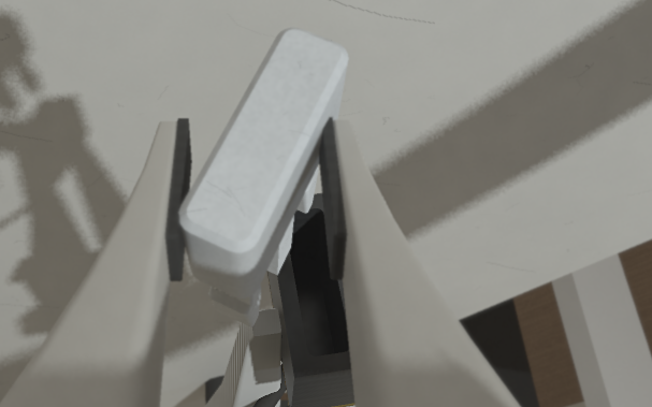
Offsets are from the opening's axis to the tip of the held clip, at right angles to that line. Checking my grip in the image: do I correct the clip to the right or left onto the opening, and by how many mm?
Right, 9 mm

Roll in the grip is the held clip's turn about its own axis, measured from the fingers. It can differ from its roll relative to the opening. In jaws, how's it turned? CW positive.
+26°

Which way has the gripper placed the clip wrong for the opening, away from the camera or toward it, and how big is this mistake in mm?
Toward the camera, 2 mm.

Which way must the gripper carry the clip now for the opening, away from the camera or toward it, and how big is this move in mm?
Away from the camera, 2 mm.

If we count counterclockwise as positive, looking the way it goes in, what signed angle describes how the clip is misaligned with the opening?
-34°

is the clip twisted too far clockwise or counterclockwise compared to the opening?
clockwise

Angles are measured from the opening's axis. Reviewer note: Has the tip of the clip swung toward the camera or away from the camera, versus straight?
The tip has swung 4° away from the camera.

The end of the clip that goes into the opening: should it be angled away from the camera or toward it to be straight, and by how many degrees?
Toward the camera, 4°

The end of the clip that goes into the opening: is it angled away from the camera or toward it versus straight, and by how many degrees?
Away from the camera, 4°
